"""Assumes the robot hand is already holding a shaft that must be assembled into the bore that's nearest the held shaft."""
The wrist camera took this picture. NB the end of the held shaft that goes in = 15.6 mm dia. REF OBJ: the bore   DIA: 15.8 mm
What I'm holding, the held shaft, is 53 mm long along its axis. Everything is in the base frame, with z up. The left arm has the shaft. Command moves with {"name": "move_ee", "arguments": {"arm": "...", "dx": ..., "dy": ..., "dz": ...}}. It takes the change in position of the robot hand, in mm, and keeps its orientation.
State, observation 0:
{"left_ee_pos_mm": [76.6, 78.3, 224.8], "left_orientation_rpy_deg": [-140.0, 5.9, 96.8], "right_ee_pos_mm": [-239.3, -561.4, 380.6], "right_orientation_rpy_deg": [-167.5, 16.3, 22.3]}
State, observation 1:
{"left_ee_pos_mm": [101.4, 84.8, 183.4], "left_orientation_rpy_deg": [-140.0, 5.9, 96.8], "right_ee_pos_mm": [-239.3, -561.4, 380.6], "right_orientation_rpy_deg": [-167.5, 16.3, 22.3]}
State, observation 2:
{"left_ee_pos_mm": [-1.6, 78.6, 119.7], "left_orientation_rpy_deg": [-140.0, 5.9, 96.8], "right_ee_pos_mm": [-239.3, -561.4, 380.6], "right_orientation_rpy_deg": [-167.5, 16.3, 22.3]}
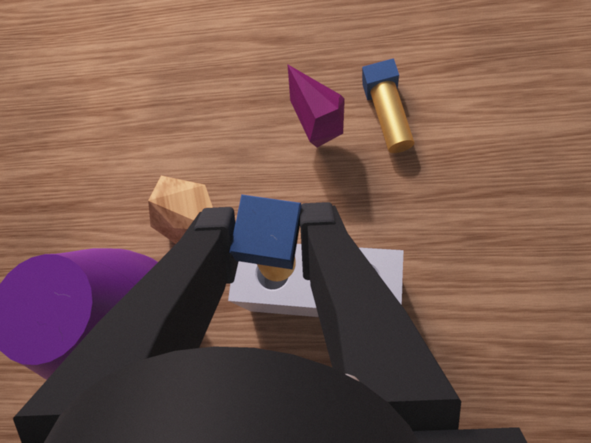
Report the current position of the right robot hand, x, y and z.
[-239.3, -561.4, 380.6]
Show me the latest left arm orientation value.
[-140.0, 5.9, 96.8]
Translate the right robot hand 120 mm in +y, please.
{"name": "move_ee", "arguments": {"arm": "right", "dx": 0.0, "dy": 120.0, "dz": 0.0}}
